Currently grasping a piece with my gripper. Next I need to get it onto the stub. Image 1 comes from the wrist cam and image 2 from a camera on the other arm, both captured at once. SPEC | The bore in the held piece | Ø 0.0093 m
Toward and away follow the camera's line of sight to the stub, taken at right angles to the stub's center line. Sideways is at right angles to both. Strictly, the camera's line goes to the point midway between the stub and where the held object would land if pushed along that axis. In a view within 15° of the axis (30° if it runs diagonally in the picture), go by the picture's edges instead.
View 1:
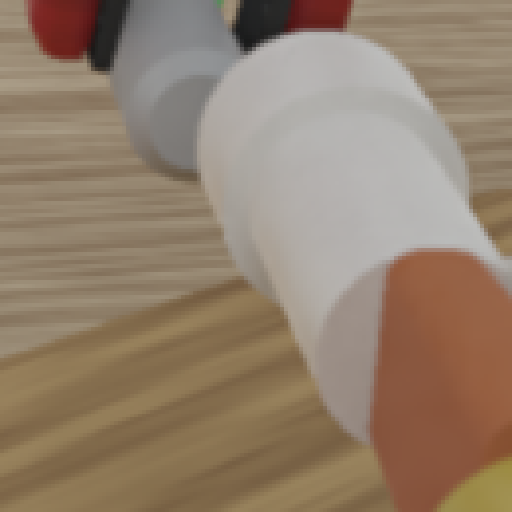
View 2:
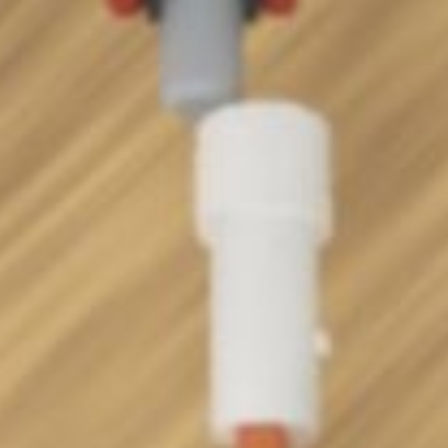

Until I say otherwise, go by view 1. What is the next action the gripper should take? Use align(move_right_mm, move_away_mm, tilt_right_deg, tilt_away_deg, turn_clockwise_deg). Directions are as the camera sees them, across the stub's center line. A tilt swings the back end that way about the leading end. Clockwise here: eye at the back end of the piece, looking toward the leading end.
align(-5.6, -3.4, 0, 0, 0)
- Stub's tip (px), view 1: (198, 123)
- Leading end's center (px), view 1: (311, 141)
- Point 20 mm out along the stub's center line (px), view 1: (247, 236)
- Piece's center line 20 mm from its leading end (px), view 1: (375, 259)
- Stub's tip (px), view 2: (201, 110)
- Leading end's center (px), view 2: (263, 131)
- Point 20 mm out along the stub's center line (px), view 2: (201, 290)
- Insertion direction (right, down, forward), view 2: [-0.01, -0.98, 0.17]
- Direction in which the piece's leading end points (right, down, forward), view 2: [-0.01, -0.98, 0.17]
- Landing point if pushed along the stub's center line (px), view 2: (263, 108)
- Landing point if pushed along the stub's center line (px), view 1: (304, 128)

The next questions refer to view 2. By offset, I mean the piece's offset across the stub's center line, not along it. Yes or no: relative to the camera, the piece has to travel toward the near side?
No
